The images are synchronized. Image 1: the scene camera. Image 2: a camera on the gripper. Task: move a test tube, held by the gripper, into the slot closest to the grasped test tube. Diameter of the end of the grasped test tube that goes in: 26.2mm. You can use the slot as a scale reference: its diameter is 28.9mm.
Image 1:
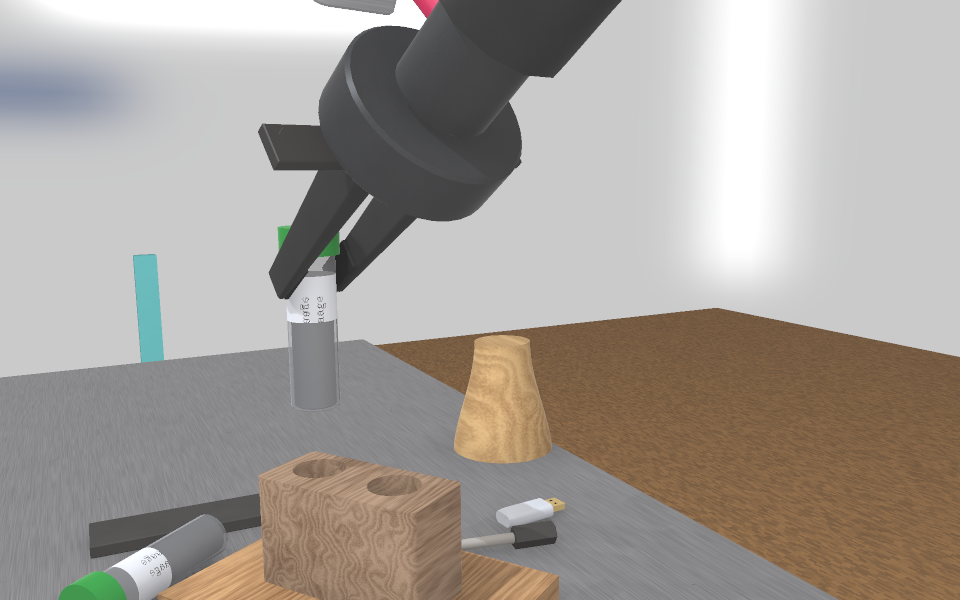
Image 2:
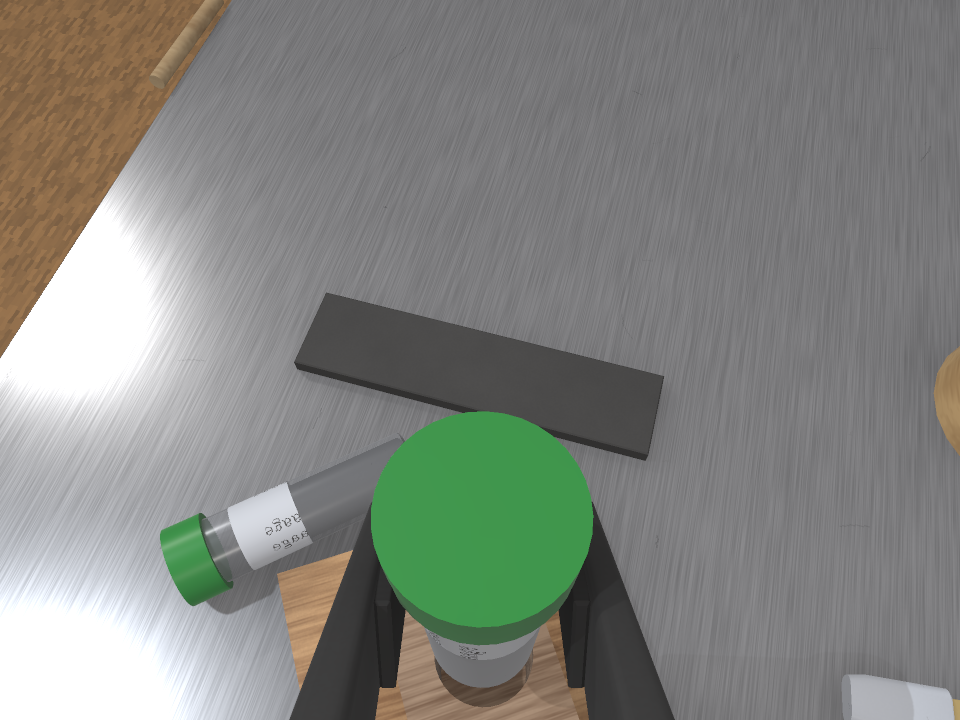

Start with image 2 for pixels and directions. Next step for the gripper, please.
It's lined up and straight, so push it straight in.
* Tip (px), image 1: (316, 405)
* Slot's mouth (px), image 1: (319, 468)
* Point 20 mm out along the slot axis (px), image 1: (318, 433)
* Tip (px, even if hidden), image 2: (482, 632)
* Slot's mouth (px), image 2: (483, 653)
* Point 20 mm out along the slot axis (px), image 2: (483, 642)
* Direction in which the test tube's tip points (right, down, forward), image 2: [0.00, 0.47, 0.88]
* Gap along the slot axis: 35 mm
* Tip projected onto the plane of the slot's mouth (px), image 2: (482, 653)
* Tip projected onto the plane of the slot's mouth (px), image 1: (318, 468)
